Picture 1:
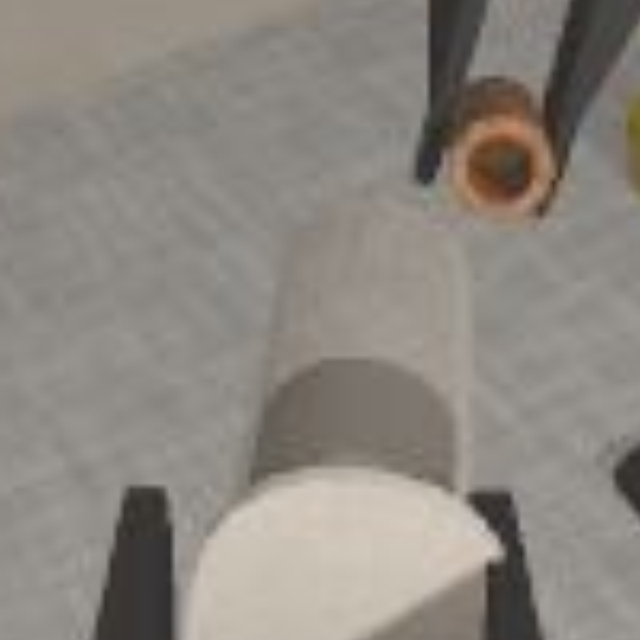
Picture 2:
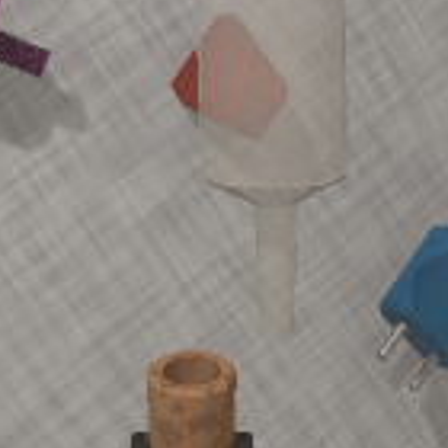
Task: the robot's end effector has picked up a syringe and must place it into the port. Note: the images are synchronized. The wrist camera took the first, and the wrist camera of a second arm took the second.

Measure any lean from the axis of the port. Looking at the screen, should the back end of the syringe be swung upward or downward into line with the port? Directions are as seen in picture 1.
upward
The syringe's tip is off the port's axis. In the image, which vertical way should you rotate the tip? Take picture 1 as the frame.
Down
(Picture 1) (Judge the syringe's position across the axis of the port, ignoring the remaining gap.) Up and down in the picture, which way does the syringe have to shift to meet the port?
Up
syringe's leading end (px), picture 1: x=383, y=198
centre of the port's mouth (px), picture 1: x=500, y=169
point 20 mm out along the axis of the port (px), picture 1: x=509, y=219
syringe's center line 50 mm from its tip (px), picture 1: x=351, y=495
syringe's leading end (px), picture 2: x=277, y=332
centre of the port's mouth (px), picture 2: x=191, y=370
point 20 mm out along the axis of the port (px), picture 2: x=191, y=201
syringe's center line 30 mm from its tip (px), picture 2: x=272, y=70
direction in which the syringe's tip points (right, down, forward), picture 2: [0.04, 0.98, 0.22]
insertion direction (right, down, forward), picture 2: [0.00, 0.92, 0.40]
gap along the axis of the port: 2.0 mm
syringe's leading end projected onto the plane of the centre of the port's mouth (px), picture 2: x=276, y=347
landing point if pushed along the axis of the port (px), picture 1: x=384, y=194
